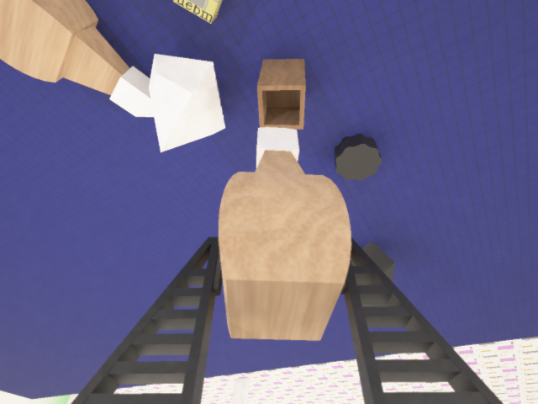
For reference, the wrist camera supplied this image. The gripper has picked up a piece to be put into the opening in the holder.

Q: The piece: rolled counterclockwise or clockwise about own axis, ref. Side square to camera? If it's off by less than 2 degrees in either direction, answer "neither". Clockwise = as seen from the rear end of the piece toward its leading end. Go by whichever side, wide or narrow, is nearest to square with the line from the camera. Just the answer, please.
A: Clockwise
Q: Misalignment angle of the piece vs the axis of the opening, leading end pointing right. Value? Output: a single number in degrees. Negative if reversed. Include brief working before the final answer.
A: Leading end at [275, 135]
50 mm back along its center line: [277, 202]
If it were straight, that would be at [269, 202]
The difference has a component of 8.1 px right
At about 2.53 px/mm, that's 8.1 / 2.53 = 3.2 mm
Its rear end leans asin(3.2 / 50) = 4° that way, so its leading end points left
=> -4
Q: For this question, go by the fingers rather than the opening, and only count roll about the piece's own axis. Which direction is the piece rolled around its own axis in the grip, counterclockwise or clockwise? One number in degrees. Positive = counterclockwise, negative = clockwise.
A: -5
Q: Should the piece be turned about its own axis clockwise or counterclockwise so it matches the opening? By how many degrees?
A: Counterclockwise, 5 degrees
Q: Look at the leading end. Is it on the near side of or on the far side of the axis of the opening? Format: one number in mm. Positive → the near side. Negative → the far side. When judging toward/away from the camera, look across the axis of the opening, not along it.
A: -3.7
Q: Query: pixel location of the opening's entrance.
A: [281, 108]
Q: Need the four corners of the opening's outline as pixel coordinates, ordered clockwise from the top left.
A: [262, 90], [300, 90], [299, 125], [263, 125]
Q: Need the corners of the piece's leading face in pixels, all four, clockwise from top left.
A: [267, 127], [285, 128], [284, 144], [266, 143]
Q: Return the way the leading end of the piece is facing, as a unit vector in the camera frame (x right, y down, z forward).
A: [0.00, -0.69, 0.73]
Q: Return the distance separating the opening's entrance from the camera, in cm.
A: 17.6 cm
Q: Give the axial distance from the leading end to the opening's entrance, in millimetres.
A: 23.4 mm
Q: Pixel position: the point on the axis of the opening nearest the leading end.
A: [279, 129]
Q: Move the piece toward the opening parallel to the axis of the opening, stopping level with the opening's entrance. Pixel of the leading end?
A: [278, 114]
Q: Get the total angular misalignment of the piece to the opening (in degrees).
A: 4 degrees
